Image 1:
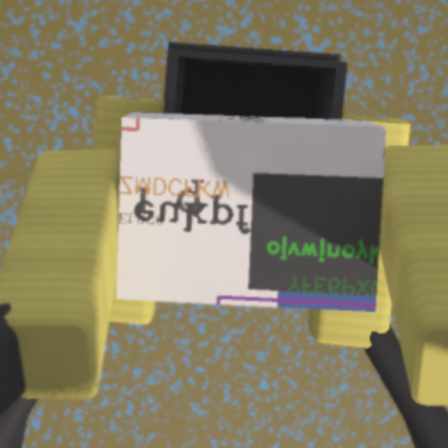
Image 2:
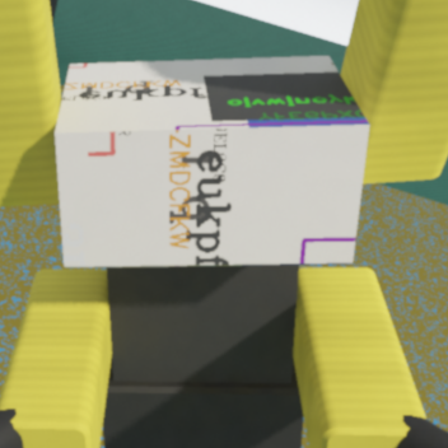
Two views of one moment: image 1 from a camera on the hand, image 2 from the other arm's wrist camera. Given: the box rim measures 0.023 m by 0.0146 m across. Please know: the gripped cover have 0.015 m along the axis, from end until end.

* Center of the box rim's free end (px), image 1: (252, 111)
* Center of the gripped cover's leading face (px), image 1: (244, 197)
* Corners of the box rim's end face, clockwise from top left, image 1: (168, 48), (347, 62), (336, 175), (159, 159)
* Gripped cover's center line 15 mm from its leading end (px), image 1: (248, 214)
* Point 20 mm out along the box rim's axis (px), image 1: (256, 118)
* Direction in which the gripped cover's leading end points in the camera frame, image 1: [0.10, -0.09, 0.99]
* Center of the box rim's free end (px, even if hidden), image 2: (200, 202)
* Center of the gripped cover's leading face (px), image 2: (200, 220)
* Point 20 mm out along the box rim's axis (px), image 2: (201, 44)
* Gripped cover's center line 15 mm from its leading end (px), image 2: (203, 91)
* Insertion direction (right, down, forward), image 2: [0.07, 0.86, 0.51]
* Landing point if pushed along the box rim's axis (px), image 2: (200, 245)
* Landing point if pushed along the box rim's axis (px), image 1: (243, 194)
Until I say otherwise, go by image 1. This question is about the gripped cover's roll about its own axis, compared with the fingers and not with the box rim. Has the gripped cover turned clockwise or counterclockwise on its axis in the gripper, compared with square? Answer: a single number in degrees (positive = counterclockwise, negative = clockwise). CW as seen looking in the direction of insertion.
-3
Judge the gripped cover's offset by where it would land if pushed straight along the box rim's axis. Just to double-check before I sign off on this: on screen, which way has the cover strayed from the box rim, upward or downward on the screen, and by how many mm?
Downward, 11 mm
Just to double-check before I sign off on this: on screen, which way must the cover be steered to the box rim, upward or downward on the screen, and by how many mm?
Upward, 11 mm
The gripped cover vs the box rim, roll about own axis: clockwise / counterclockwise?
Counterclockwise
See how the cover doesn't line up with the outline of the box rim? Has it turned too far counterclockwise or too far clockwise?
counterclockwise
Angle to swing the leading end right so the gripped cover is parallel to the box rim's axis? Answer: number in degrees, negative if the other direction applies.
1
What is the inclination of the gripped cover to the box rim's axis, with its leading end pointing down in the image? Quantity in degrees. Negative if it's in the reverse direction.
0
